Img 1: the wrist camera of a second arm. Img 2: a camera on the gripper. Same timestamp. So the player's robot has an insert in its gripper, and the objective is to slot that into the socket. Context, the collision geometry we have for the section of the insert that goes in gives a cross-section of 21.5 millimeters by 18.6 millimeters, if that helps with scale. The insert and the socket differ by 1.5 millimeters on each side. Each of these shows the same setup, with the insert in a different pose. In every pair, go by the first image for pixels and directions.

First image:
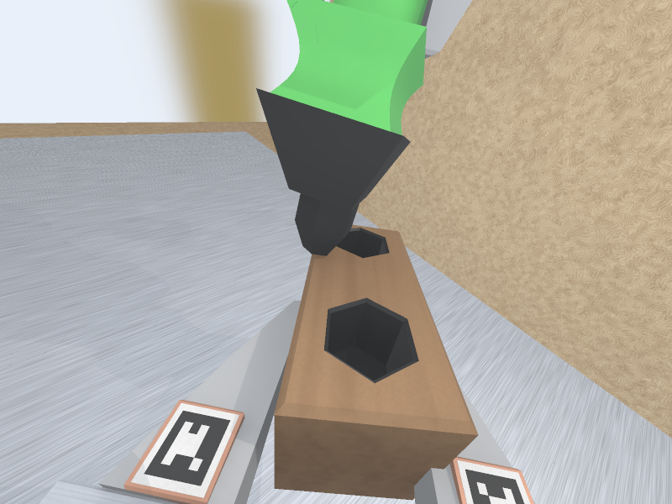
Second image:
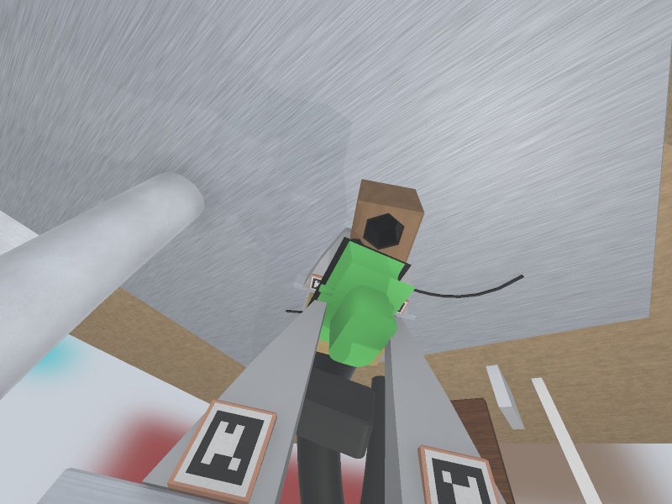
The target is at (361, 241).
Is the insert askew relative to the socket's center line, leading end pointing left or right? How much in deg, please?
8° left
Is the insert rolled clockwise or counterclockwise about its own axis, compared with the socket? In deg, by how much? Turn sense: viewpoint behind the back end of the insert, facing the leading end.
17° clockwise
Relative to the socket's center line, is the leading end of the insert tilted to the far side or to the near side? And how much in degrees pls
5° to the near side
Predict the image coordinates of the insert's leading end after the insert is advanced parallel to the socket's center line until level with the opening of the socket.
(316, 251)

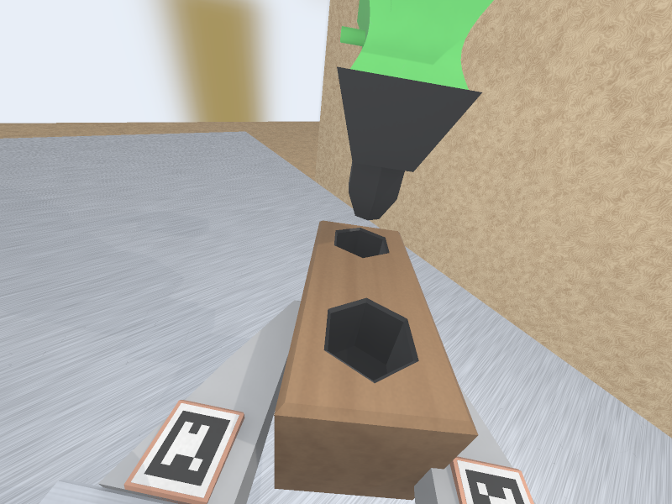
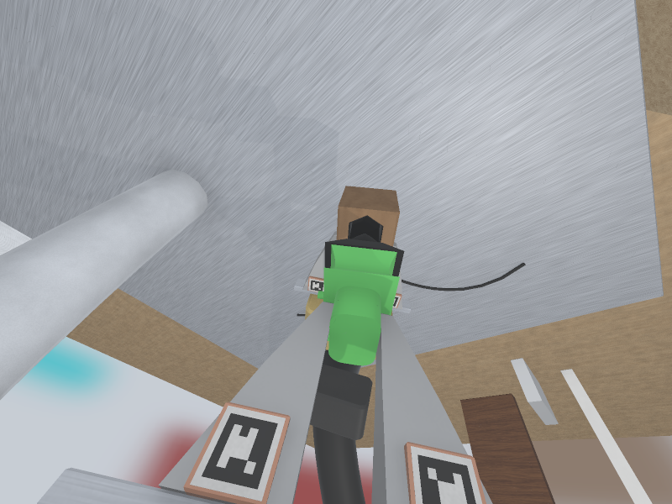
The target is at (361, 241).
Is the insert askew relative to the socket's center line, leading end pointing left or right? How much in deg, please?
0°
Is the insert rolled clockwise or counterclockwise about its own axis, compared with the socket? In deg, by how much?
0°
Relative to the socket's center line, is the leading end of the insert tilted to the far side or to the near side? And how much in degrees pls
0°
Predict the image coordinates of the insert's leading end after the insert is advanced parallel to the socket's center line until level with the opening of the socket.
(361, 240)

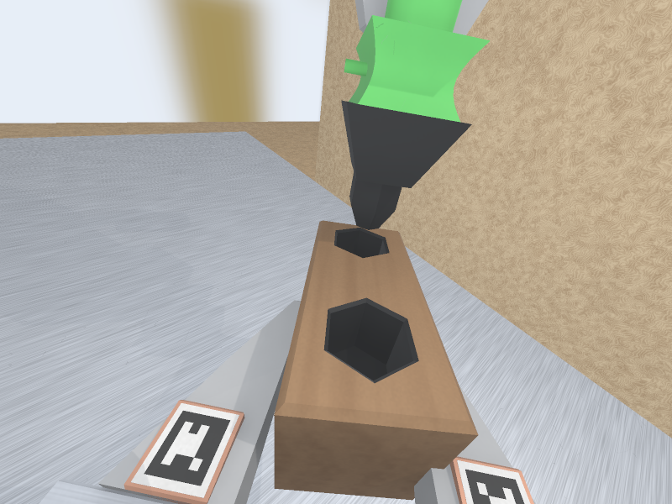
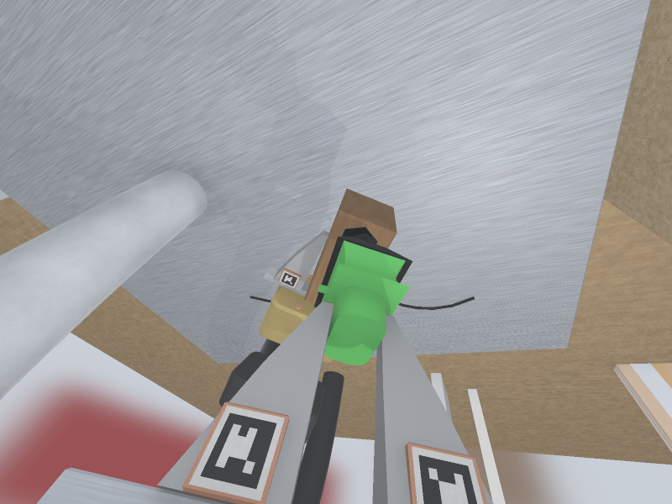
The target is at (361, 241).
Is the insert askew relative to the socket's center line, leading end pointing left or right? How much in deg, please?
0°
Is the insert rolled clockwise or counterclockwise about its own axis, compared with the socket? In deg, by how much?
3° counterclockwise
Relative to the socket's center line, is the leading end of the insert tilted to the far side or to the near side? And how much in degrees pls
0°
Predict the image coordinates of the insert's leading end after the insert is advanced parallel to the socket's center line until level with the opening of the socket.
(364, 235)

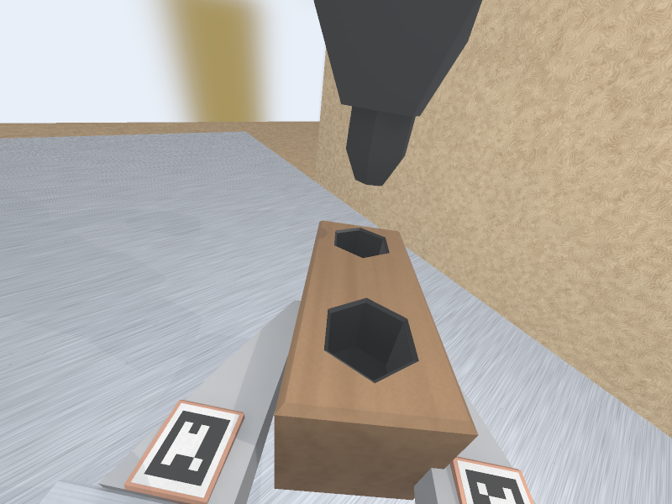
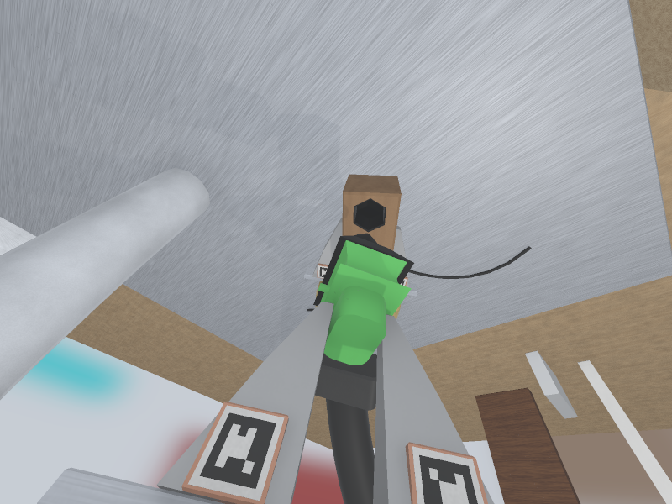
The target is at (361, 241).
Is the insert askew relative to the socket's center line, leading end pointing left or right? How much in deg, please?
0°
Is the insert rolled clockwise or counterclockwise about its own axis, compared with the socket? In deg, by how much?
19° clockwise
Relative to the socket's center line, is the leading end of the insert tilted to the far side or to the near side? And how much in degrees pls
0°
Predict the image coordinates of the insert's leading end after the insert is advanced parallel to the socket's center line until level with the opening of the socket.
(356, 245)

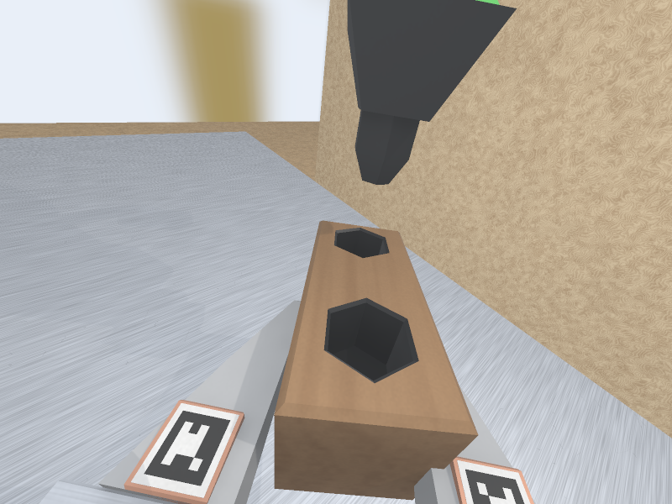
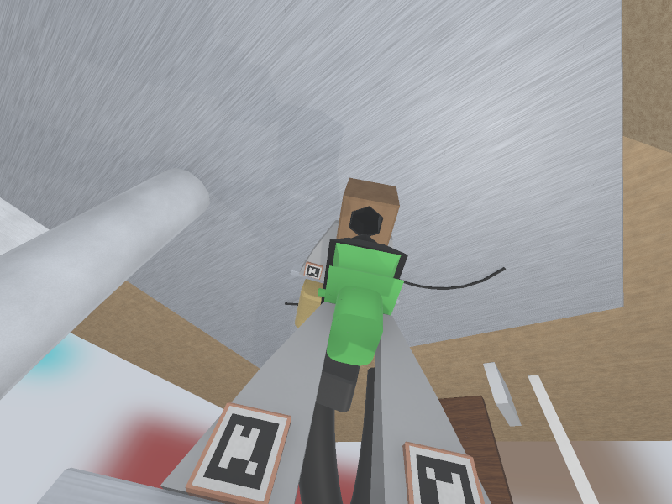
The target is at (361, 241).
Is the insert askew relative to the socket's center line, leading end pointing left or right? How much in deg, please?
0°
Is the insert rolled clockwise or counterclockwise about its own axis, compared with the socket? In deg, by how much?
0°
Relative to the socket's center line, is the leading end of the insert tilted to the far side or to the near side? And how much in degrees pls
0°
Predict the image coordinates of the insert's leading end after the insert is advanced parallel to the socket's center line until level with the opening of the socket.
(361, 241)
